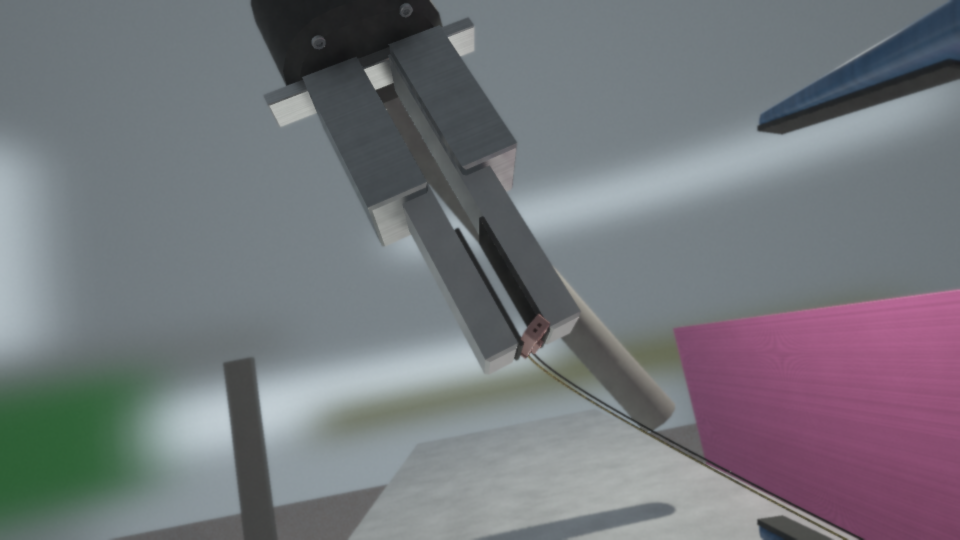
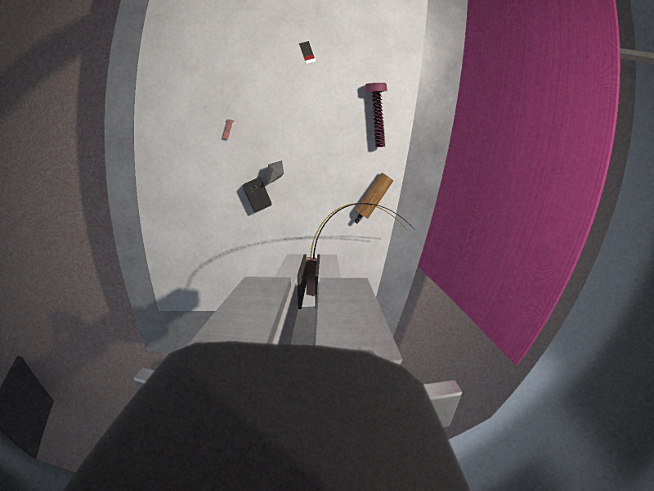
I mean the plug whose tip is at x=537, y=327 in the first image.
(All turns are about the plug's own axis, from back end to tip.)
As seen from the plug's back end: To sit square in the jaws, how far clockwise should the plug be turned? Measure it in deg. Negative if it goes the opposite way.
-22.9

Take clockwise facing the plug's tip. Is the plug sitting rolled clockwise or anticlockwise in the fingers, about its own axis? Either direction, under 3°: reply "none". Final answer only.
Anticlockwise
